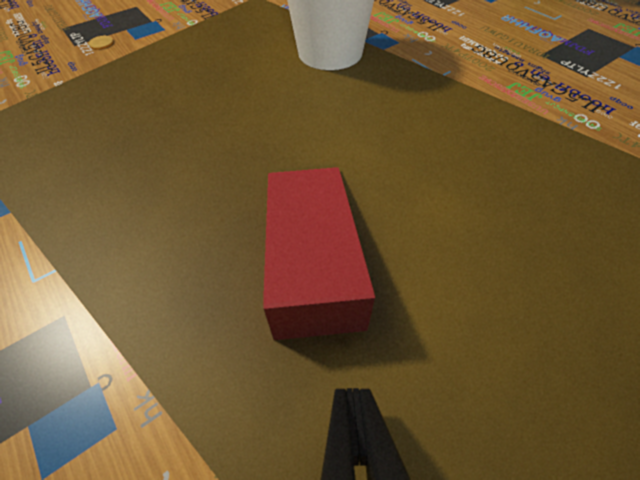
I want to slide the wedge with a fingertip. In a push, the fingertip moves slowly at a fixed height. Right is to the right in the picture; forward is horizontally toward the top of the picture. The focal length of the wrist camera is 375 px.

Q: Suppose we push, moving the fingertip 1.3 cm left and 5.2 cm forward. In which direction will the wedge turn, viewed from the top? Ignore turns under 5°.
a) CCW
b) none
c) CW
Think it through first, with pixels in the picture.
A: The push goes from [352, 392] to [320, 279].
In the picture, it goes mostly up.
The center of mass is at [312, 253].
The push's line passes through the center of mass.
Pushing up, through the center of mass, slides it with almost no turn.
Answer: b

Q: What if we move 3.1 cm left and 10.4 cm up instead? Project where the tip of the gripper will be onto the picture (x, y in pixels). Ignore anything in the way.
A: [207, 244]

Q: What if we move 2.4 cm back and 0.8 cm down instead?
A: [354, 465]

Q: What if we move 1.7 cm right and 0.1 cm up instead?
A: [394, 391]

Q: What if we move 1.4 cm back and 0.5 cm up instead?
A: [355, 430]

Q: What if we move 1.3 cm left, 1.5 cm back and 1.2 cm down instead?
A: [320, 439]
